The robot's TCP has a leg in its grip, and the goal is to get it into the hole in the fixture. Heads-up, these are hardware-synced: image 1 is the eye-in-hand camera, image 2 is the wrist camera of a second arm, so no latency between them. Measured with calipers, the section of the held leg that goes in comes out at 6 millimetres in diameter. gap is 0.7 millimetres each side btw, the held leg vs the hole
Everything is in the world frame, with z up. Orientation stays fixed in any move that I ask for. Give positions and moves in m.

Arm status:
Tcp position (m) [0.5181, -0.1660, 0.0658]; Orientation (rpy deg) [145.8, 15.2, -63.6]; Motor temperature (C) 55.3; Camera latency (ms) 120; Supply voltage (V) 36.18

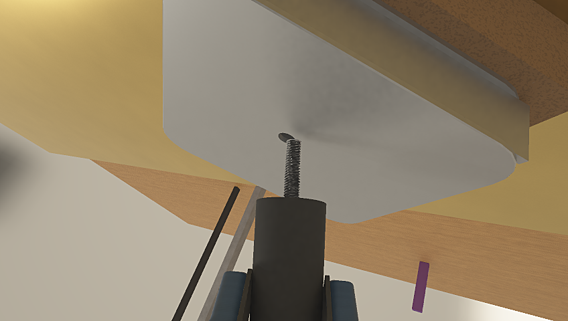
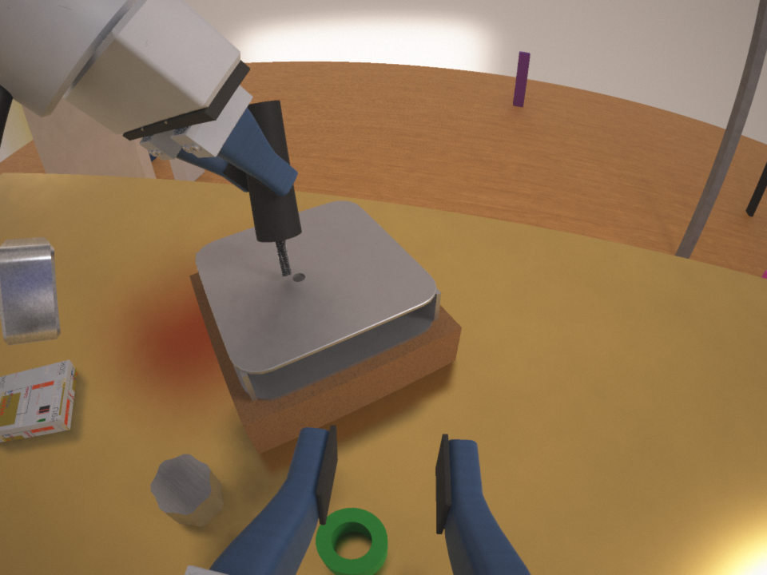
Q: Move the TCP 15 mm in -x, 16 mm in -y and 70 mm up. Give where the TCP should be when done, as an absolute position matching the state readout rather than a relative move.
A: [0.5031, -0.1820, 0.1358]
